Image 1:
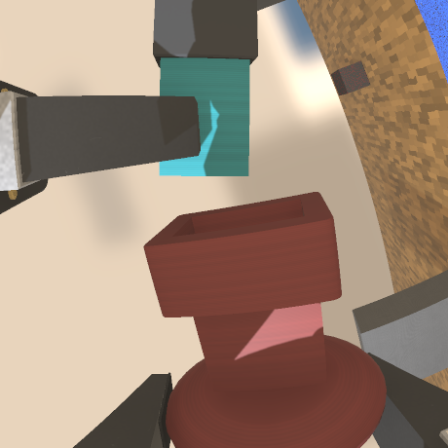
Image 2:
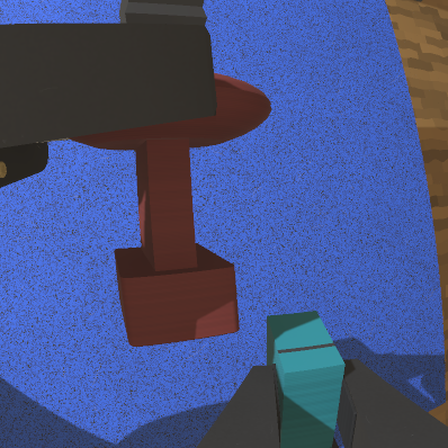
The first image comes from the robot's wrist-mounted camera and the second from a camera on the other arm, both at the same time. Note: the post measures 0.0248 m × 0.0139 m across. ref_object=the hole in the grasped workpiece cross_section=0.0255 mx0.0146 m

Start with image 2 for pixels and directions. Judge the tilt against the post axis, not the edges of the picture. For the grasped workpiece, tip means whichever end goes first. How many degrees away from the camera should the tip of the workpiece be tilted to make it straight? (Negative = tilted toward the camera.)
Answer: 12°
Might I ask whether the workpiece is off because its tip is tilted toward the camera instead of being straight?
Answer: Yes
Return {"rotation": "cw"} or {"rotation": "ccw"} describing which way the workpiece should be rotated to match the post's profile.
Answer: {"rotation": "cw"}
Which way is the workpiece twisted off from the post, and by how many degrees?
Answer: Counterclockwise, 16°
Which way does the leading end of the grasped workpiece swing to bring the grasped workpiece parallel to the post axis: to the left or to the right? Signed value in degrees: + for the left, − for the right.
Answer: 3
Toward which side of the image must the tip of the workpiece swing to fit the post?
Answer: Left
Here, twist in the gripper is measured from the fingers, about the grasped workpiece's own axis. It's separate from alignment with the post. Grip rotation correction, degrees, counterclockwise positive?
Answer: -12°
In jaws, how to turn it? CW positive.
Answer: +12°
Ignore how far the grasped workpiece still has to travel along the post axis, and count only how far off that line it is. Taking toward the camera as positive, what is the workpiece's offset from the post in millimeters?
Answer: -4 mm
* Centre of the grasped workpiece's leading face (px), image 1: [240, 217]
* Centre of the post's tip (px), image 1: [203, 173]
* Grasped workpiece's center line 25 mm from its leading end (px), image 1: [260, 319]
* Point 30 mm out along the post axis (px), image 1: [202, 268]
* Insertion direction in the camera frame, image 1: [0.01, -1.00, -0.07]
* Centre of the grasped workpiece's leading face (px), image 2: [171, 315]
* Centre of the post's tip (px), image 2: [302, 338]
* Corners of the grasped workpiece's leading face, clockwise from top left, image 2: [119, 299], [200, 291], [242, 331], [129, 348]
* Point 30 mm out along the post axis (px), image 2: [307, 229]
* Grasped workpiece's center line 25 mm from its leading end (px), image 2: [162, 219]
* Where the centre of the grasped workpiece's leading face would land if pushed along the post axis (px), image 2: [173, 331]
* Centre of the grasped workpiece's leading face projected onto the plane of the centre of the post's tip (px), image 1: [241, 191]
